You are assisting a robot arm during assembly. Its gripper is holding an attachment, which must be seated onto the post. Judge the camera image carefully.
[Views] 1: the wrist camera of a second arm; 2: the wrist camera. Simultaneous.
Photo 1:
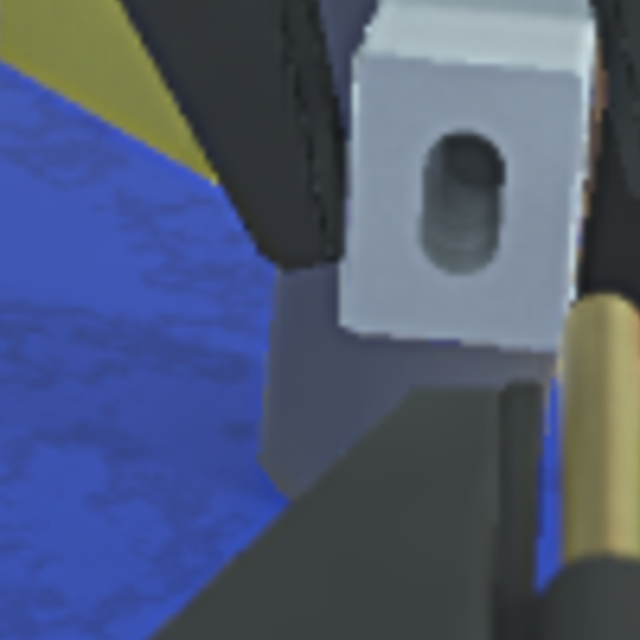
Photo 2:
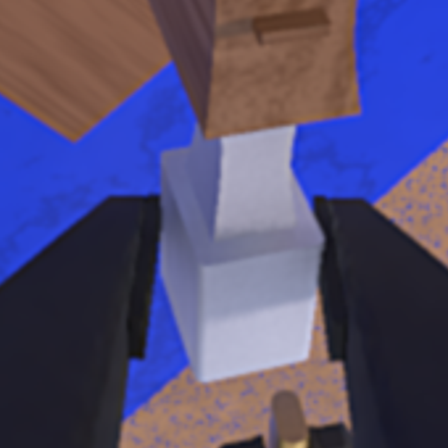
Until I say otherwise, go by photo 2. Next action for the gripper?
Tilt the attachment's tail end 5 degrees nearer to the camera, pivoting on its leading end. Twist it 5 degrees clockwise, as seen from its tail end. Move the attachment 7.9 mm to the right and 1.0 mm further from the camera. Then push it straight on.
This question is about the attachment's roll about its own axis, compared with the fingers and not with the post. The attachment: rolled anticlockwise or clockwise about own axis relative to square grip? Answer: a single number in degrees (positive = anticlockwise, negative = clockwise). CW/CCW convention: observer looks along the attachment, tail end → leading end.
17
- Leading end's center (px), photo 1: (462, 204)
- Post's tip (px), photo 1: (602, 370)
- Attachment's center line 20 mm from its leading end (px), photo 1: (486, 107)
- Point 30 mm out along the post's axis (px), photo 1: (597, 149)
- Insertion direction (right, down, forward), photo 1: [0.00, 0.42, -0.91]
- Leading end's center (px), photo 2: (232, 313)
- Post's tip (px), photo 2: (289, 416)
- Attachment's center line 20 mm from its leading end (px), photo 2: (239, 191)
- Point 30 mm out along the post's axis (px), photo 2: (302, 281)
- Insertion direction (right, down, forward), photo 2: [-0.02, 0.69, 0.72]
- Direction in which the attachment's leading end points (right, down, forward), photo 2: [-0.04, 0.75, 0.66]
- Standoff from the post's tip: 24.3 mm
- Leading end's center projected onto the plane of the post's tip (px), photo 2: (229, 419)
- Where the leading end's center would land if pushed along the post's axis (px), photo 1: (443, 390)
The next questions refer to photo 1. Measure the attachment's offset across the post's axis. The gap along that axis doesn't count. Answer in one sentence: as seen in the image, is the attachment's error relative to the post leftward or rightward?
Its error is leftward.
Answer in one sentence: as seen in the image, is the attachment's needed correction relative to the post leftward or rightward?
Its needed correction is rightward.
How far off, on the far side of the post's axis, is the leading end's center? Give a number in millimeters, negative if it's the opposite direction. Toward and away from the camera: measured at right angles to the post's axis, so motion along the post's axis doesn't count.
1.5
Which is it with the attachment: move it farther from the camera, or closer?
Move it closer to the camera, 1.5 mm.
